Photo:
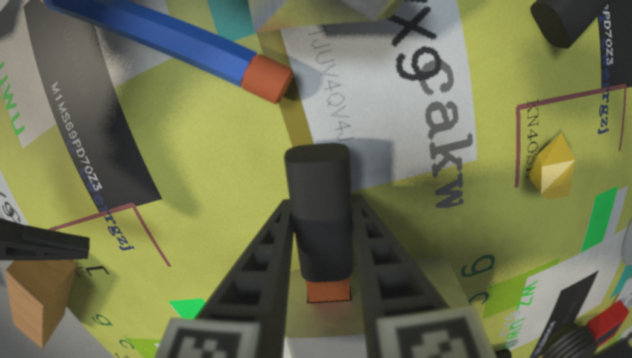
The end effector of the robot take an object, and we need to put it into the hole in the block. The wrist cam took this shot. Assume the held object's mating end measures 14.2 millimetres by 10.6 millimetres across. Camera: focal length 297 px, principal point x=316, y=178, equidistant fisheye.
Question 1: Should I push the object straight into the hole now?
Yes. It's lined up and straight, so guide it straight in.
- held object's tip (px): x=328, y=290
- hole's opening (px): x=328, y=289
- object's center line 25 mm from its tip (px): x=324, y=235
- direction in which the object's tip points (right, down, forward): [0.08, 0.90, 0.43]
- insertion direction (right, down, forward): [0.09, 0.90, 0.43]
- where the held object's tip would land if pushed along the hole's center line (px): x=328, y=290
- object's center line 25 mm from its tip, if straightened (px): x=323, y=235
